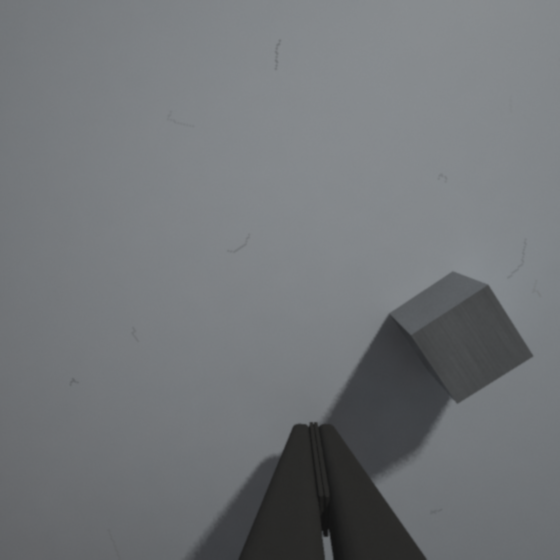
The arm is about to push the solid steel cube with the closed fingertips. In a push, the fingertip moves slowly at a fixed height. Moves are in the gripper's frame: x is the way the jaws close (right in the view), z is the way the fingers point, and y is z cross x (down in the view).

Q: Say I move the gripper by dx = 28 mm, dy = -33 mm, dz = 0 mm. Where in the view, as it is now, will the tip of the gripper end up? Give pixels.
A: [415, 331]

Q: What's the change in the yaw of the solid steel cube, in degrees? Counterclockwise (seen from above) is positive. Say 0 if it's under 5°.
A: -22
